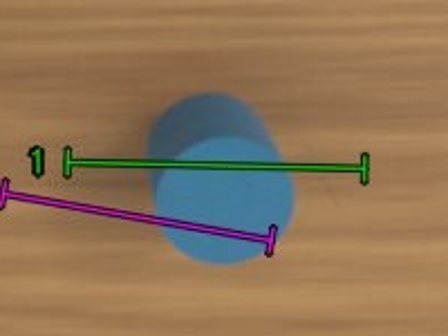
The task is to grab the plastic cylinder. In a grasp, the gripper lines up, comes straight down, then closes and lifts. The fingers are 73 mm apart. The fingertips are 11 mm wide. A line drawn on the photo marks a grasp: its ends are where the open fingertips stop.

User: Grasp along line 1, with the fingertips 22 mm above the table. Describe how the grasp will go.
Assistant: It's held firmly, and lifts cleanly.
